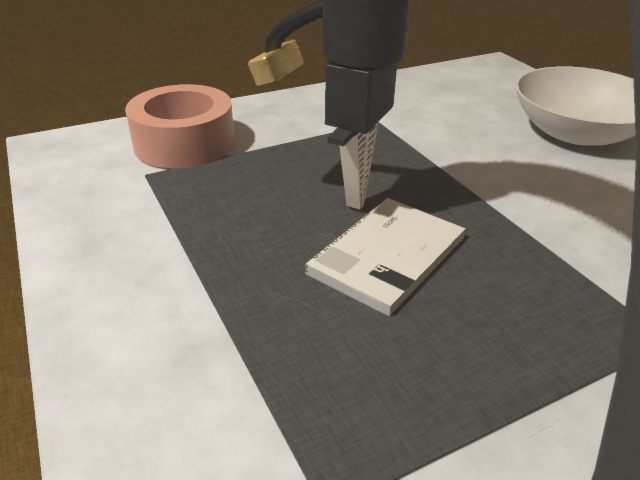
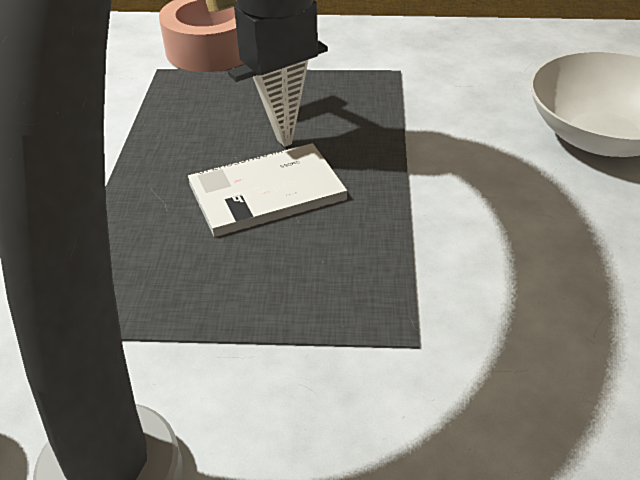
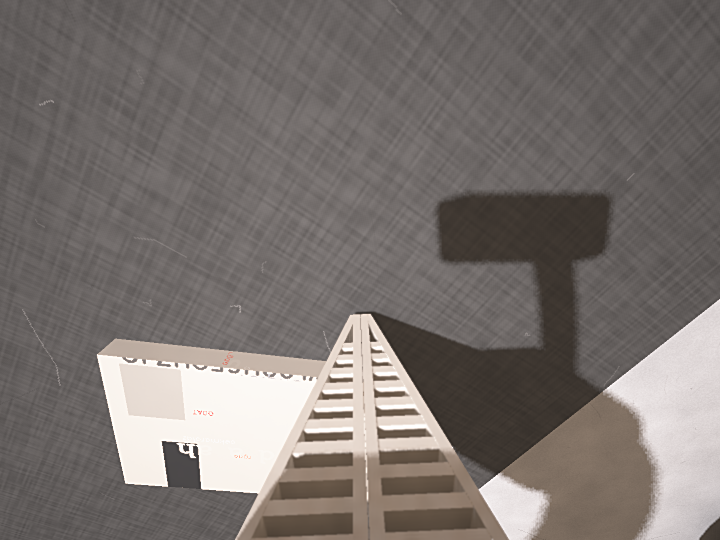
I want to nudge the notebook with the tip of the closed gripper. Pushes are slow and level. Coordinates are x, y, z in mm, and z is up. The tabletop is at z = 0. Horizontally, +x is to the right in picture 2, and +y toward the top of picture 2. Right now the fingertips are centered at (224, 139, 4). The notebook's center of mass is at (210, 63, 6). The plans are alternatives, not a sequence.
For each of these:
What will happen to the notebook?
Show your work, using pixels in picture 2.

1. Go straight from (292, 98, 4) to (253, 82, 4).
Center of mass: (266, 187)
Path: (353, 164) to (312, 175)
The line of the push goes through the center of mass.
That leaves almost no lever to turn it.
Answer: It slides along with almost no turn.

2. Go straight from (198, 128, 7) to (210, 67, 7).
Center of mass: (266, 187)
Path: (258, 146) to (266, 183)
Looking along the push, its line passes 1 mm left of the center of mass.
That leaves almost no lever to turn it.
Answer: It slides along with almost no turn.

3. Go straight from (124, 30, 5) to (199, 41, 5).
Center of mass: (266, 187)
Path: (170, 212) to (253, 203)
Looking along the push, its line passes 20 mm right of the center of mass.
Pushing on the right turns it counterclockwise.
Answer: It slides, and turns counterclockwise by about 15° (seen from above).

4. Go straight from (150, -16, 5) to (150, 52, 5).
Center of mass: (266, 187)
Path: (192, 246) to (202, 196)
Looking along the push, its line passes 59 mm left of the center of mass.
Pushing on the left turns it clockwise.
Answer: It slides, and turns clockwise by about 10° (seen from above).

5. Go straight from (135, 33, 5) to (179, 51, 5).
Center of mass: (266, 187)
Path: (183, 209) to (233, 196)
Looking along the push, its line passes 1 mm left of the center of mass.
That leaves almost no lever to turn it.
Answer: It slides along with almost no turn.

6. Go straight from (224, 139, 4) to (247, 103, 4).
Center of mass: (266, 187)
Path: (284, 142) to (307, 162)
Looking along the push, its line passes 53 mm left of the center of mass.
Pushing on the left turns it clockwise.
Answer: It slides, and turns clockwise by about 15° (seen from above).

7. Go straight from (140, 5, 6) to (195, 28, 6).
Center of mass: (266, 187)
Path: (184, 229) to (247, 212)
Looking along the push, its line passes 27 mm right of the center of mass.
Pushing on the right turns it counterclockwise.
Answer: It slides, and turns counterclockwise by about 15° (seen from above).

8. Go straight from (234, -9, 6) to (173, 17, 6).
Center of mass: (266, 187)
Path: (290, 239) to (223, 220)
Looking along the push, its line passes 57 mm left of the center of mass.
Pushing on the left turns it clockwise.
Answer: It slides, and turns clockwise by about 15° (seen from above).
